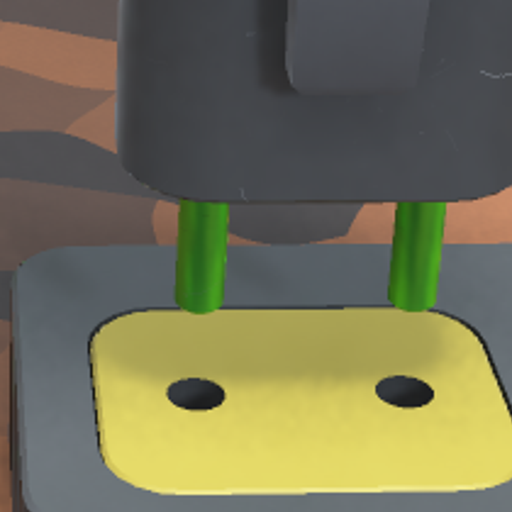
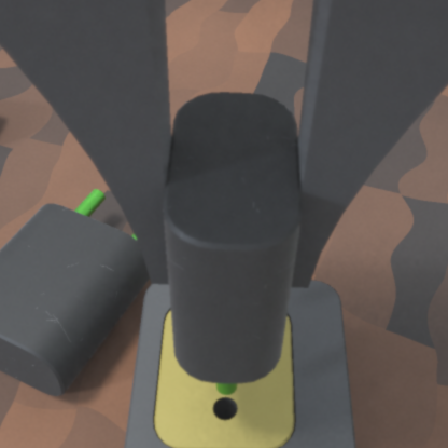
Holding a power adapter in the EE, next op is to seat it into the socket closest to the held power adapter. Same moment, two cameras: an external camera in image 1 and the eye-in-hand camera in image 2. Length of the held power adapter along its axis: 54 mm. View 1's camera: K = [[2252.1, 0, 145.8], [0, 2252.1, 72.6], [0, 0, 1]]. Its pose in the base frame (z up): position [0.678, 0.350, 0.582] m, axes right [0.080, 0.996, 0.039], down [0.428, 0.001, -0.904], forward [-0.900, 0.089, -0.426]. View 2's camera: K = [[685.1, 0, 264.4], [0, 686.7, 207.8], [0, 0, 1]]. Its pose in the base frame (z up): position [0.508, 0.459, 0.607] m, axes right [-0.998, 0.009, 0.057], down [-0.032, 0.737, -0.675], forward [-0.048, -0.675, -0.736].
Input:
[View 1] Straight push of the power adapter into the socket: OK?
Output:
Yes. It's lined up and straight, so guide it straight in.
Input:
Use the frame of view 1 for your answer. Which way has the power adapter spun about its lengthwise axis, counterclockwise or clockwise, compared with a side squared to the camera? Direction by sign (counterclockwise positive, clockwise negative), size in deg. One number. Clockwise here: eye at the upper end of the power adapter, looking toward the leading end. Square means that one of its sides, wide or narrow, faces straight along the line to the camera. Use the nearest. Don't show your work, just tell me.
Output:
10.6
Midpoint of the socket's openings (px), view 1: [300, 393]
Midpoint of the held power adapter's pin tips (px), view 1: [305, 303]
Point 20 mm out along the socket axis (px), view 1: [316, 197]
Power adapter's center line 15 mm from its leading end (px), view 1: [317, 152]
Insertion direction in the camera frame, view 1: [-0.04, 0.90, 0.43]
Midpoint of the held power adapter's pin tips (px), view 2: [227, 345]
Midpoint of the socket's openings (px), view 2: [226, 368]
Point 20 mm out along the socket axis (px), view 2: [228, 318]
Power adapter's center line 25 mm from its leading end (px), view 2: [230, 274]
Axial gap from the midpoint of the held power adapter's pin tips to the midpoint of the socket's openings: 9.3 mm
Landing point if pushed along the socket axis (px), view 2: [227, 367]
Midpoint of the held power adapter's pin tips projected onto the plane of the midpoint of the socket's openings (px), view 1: [298, 392]
